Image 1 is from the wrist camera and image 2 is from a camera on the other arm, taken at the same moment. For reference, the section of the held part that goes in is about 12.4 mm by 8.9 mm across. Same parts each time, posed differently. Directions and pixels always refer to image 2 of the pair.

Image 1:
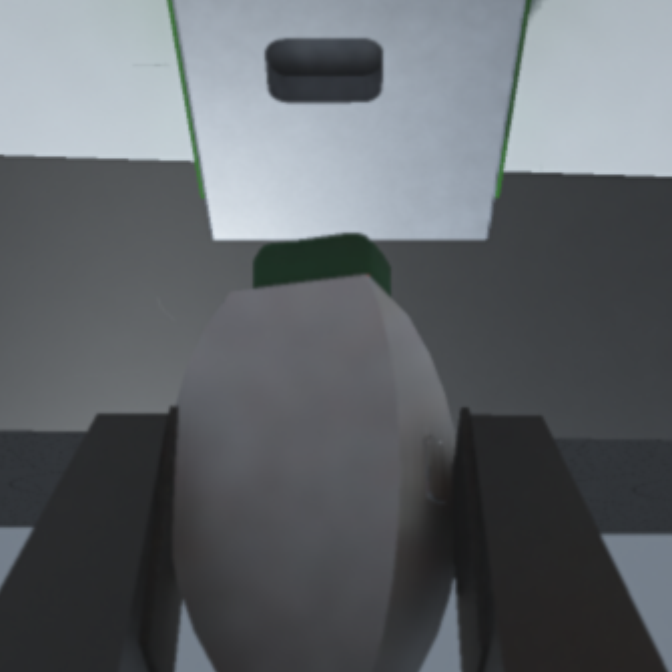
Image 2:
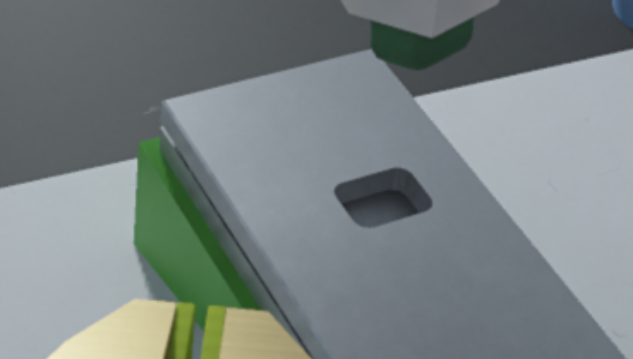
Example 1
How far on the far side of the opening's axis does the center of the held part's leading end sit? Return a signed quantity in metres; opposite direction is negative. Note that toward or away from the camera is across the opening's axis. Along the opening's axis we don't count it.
0.000
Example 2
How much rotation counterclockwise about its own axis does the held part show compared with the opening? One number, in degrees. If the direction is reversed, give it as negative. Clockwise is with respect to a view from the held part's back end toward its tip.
20
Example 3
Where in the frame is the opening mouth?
(383, 197)
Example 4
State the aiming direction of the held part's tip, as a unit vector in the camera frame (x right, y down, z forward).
[0.04, 0.78, 0.62]

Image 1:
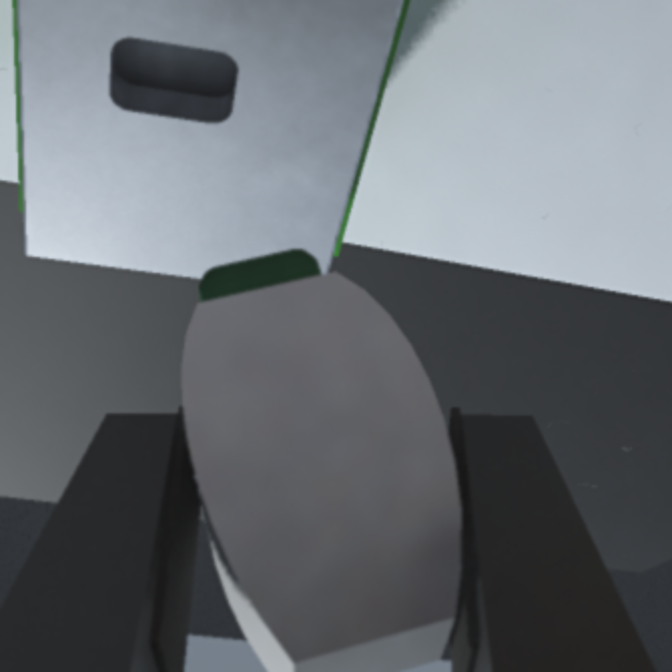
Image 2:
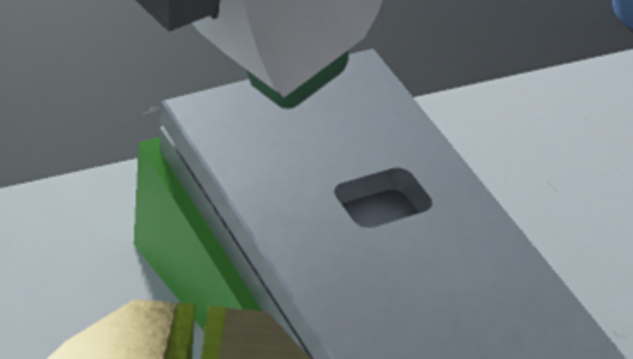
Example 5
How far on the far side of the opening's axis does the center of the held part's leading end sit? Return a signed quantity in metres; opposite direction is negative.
0.001
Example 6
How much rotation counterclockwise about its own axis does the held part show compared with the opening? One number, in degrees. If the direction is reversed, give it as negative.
11
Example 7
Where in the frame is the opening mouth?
(383, 197)
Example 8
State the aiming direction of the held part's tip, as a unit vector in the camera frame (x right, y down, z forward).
[0.21, 0.53, 0.82]

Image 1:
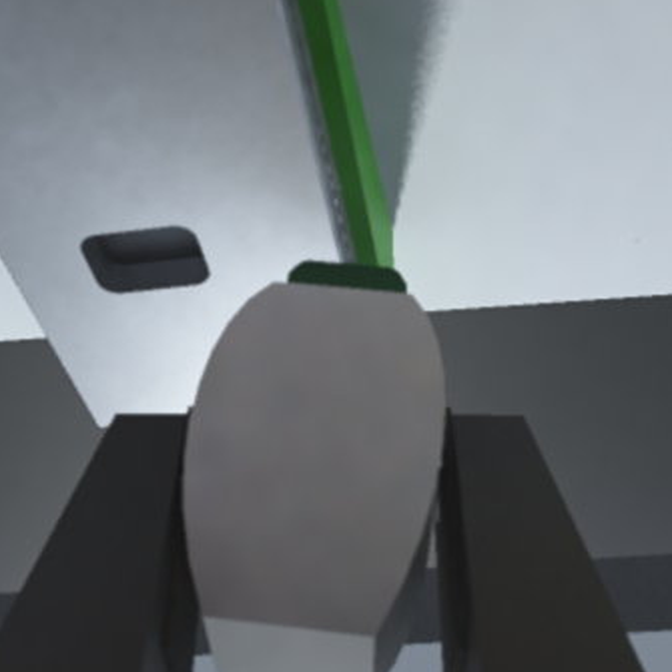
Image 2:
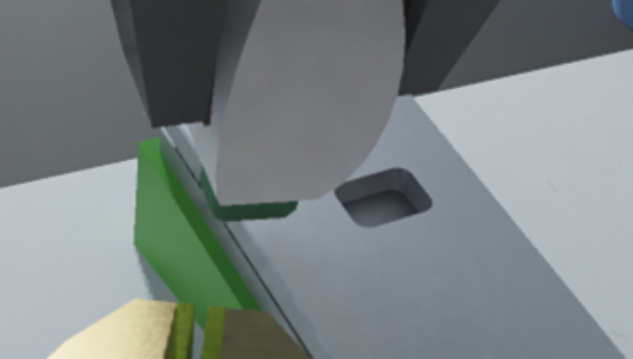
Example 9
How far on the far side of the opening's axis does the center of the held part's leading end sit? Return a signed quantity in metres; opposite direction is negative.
-0.013
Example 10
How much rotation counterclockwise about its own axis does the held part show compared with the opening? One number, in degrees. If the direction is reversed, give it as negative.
-9
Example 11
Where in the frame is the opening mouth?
(383, 197)
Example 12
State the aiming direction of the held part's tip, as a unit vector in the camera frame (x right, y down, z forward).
[-0.21, 0.62, 0.75]
